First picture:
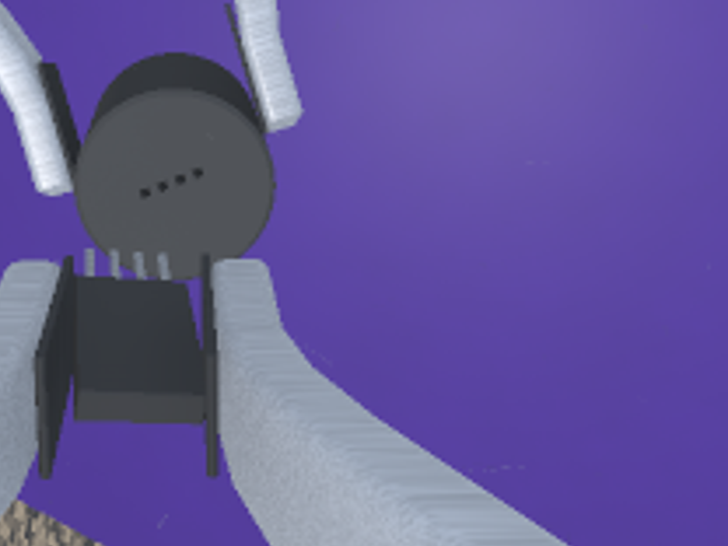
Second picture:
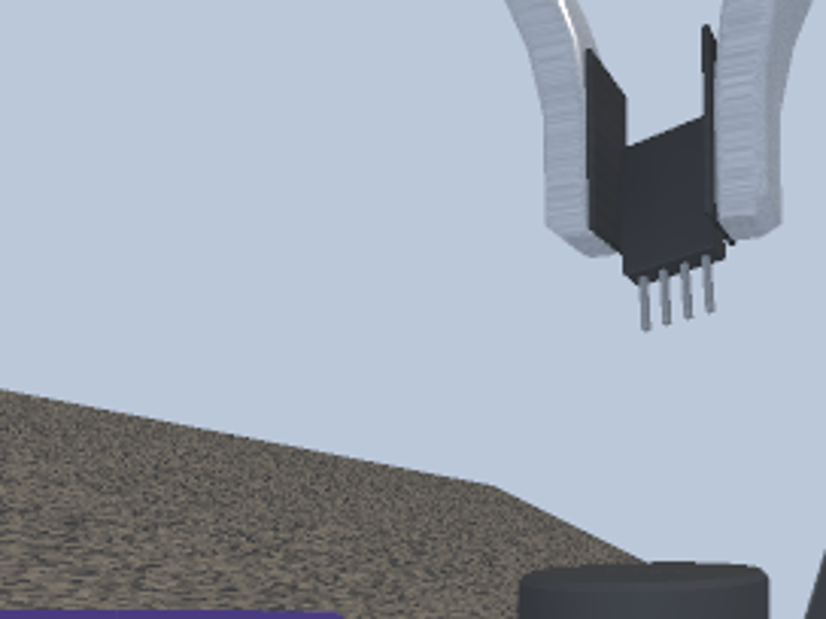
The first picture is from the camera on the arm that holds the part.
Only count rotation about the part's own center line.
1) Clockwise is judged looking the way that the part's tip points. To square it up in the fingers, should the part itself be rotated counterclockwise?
Yes
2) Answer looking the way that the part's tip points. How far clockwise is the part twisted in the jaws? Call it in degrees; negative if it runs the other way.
10
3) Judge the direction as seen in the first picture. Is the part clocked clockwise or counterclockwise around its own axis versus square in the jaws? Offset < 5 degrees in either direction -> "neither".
Clockwise
